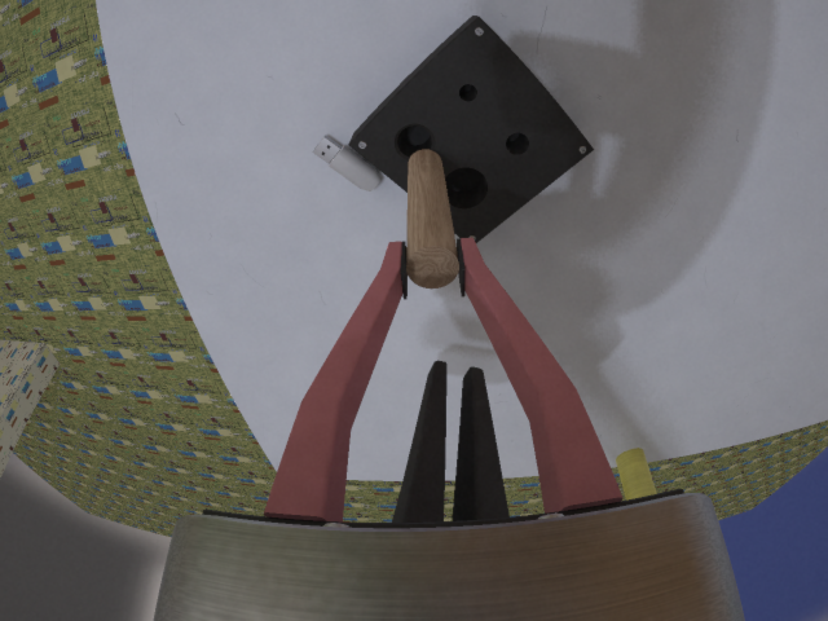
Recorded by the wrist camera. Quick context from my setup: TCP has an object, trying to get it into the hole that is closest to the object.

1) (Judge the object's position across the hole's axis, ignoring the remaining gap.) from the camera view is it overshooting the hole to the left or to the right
to the right
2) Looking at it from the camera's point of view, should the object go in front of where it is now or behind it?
front
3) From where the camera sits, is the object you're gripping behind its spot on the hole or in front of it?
Behind
